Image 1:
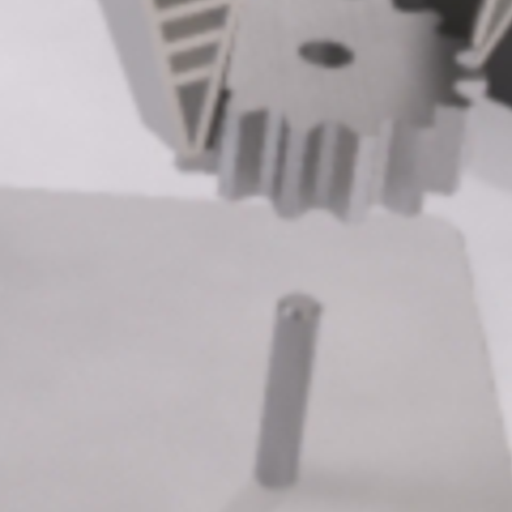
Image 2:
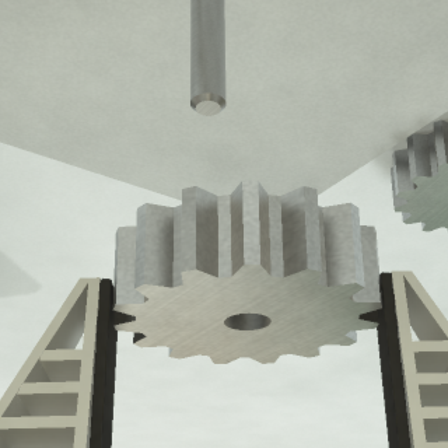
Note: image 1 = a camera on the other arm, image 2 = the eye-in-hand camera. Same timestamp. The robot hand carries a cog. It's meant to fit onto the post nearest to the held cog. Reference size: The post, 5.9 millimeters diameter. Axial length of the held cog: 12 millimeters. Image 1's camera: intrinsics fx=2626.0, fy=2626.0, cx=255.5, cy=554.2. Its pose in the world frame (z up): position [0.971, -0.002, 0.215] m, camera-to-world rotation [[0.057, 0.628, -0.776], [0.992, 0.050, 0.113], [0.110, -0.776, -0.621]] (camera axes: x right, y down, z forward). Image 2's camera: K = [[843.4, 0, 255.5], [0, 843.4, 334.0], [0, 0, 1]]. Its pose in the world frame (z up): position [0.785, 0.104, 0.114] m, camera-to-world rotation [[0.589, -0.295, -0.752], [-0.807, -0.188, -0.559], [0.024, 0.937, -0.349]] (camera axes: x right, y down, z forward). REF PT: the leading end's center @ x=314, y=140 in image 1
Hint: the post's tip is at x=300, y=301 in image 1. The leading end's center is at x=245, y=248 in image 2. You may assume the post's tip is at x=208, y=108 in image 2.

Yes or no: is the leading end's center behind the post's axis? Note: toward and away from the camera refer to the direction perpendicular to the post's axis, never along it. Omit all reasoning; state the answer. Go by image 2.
no

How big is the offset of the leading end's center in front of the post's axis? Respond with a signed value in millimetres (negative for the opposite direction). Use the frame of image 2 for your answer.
4.3

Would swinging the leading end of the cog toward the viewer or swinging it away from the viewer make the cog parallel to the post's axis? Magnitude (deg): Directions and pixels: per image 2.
0 degrees

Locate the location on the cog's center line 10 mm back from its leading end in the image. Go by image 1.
x=324, y=66

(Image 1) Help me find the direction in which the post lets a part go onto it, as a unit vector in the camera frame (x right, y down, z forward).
[-0.11, 0.78, 0.62]

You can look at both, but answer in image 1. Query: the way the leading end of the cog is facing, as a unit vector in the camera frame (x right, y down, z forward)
[-0.11, 0.78, 0.62]

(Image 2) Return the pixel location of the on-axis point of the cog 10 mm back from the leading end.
x=247, y=311

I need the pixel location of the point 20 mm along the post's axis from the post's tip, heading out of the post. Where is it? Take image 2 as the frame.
x=208, y=217

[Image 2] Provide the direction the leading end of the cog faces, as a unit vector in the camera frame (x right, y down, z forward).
[-0.02, -0.94, 0.35]

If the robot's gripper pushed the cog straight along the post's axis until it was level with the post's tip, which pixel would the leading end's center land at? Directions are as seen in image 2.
x=242, y=91

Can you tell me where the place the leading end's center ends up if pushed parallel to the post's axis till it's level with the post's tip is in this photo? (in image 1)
x=287, y=329

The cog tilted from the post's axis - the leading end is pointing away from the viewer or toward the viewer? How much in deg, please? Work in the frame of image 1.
0 degrees

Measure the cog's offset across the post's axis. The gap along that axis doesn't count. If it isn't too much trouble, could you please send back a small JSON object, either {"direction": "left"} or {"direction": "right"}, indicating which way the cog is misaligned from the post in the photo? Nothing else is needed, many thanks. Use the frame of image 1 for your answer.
{"direction": "left"}

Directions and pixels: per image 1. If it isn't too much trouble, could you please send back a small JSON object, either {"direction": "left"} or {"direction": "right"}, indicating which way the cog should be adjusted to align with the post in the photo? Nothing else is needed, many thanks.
{"direction": "right"}
